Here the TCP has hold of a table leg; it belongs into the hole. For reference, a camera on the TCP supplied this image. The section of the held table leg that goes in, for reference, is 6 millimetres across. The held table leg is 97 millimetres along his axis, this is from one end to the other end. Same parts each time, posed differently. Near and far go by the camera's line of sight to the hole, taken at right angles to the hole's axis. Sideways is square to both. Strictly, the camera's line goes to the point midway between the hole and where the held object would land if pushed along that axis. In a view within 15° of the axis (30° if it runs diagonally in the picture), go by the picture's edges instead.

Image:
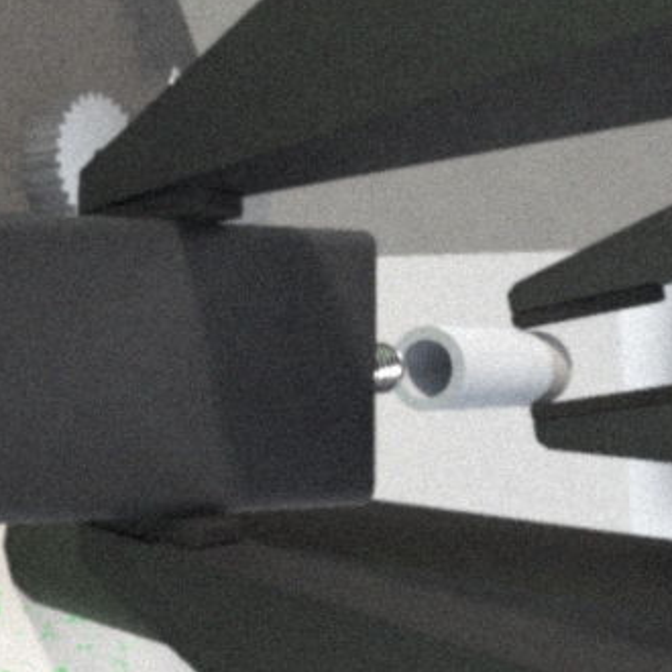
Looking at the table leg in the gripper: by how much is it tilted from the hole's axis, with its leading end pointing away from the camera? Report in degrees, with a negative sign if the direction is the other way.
0.0
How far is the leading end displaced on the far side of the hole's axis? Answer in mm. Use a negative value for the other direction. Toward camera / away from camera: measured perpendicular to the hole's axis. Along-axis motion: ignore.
0

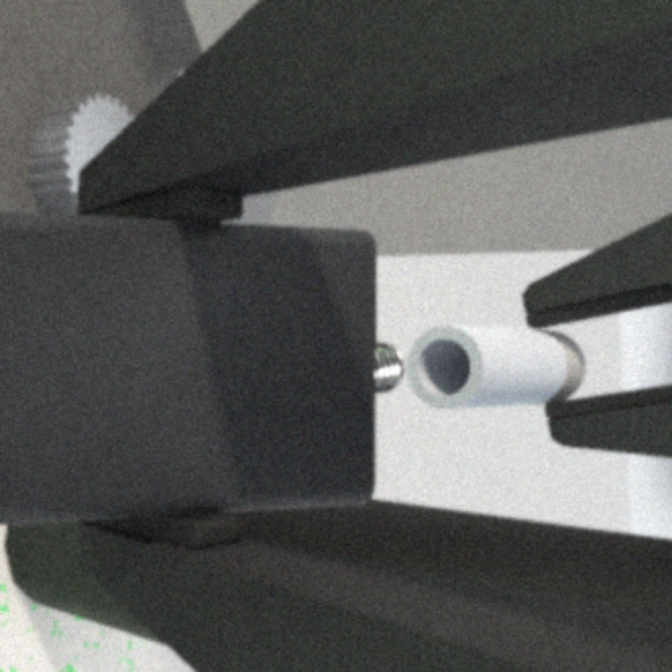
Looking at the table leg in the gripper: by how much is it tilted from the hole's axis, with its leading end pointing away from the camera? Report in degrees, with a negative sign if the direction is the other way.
0.1
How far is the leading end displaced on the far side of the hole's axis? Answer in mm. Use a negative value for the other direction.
0

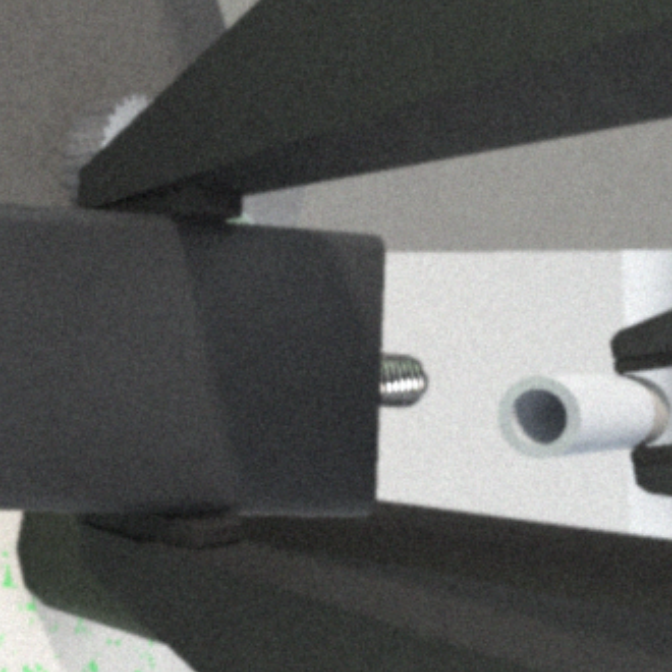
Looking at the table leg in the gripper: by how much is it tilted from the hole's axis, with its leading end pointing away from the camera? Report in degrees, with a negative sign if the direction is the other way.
-5.2
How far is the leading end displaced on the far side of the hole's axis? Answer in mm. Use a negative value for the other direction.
2

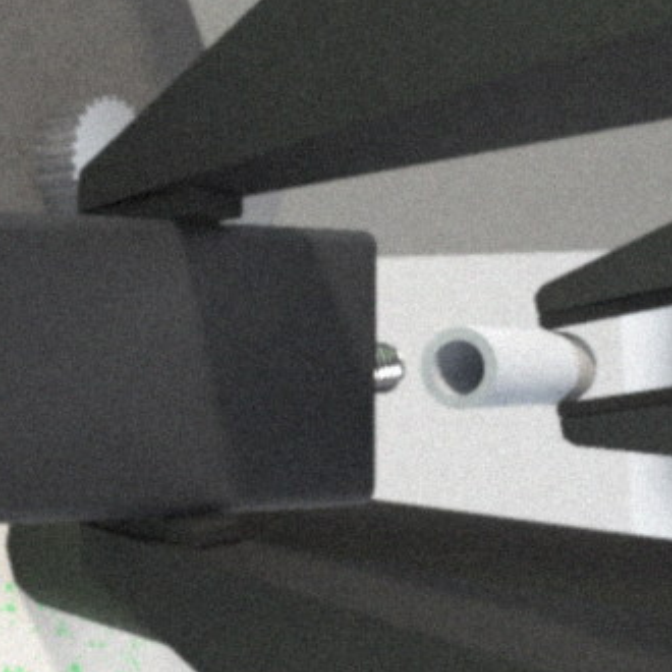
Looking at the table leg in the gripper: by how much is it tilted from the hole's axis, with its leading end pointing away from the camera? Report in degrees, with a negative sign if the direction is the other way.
0.0
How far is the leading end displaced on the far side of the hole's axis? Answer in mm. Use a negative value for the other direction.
0

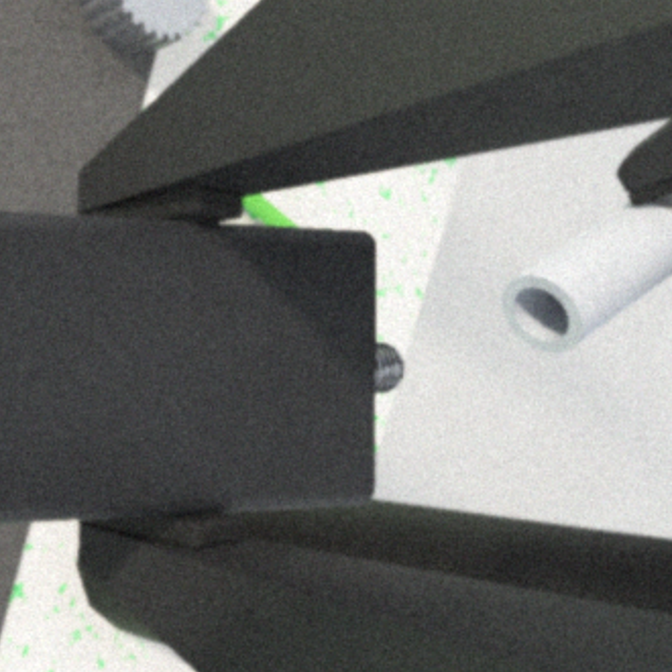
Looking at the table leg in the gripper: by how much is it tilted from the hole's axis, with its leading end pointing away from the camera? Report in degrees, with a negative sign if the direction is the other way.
26.2
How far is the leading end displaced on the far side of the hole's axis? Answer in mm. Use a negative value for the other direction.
3

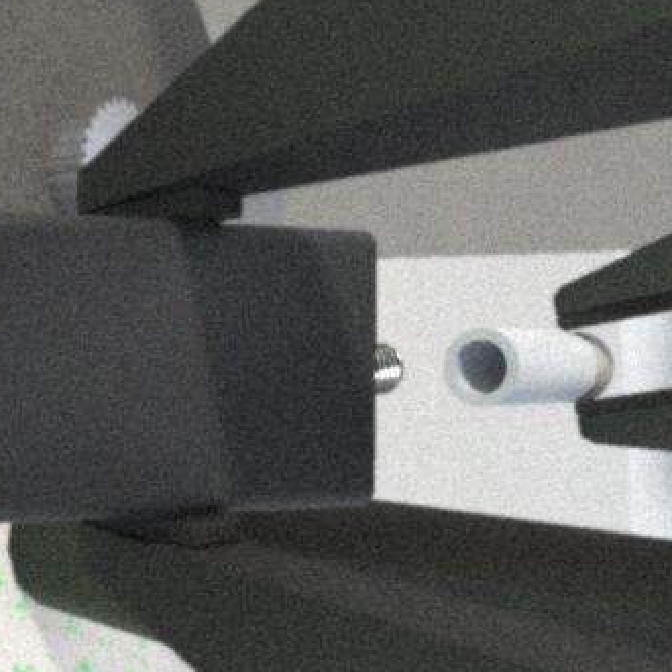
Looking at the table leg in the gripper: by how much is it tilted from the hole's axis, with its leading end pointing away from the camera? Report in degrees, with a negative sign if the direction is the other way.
0.1
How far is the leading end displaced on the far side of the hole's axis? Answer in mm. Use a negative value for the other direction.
0

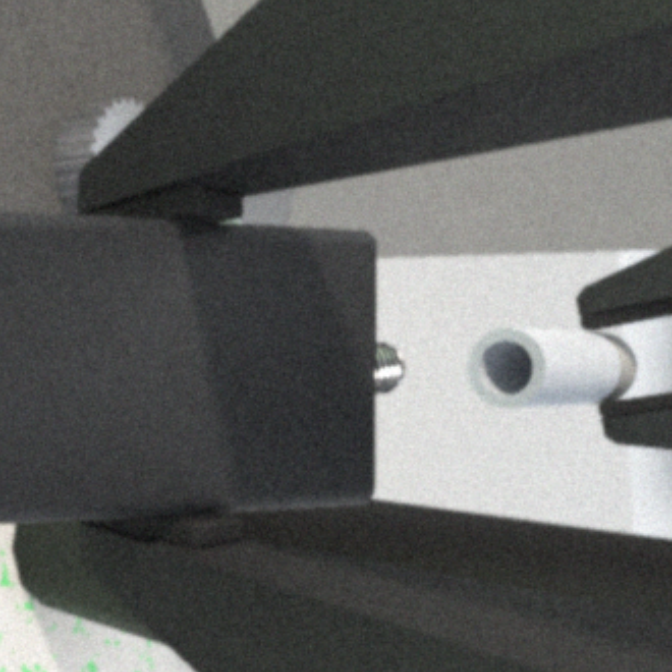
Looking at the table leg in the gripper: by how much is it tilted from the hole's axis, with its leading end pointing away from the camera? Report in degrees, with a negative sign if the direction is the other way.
0.0
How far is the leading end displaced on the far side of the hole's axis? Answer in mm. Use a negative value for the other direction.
2

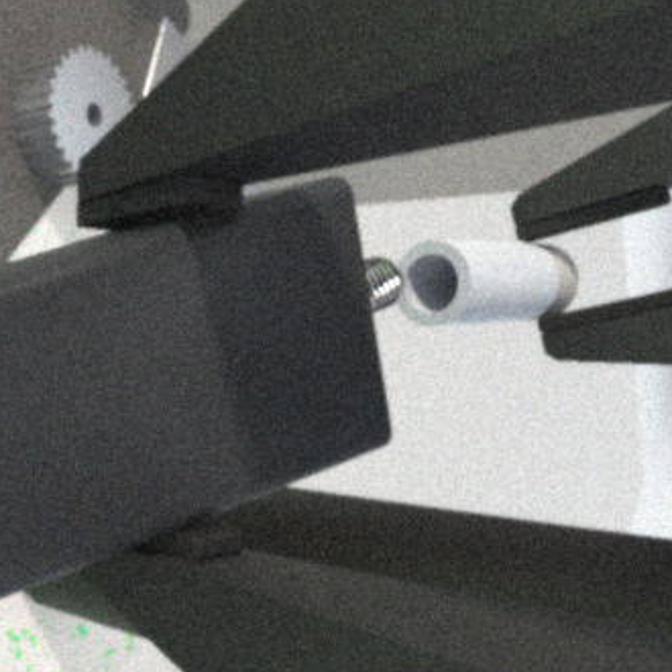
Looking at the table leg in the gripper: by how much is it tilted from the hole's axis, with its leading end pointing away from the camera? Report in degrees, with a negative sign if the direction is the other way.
-0.2
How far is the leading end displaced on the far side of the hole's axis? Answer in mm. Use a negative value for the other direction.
0
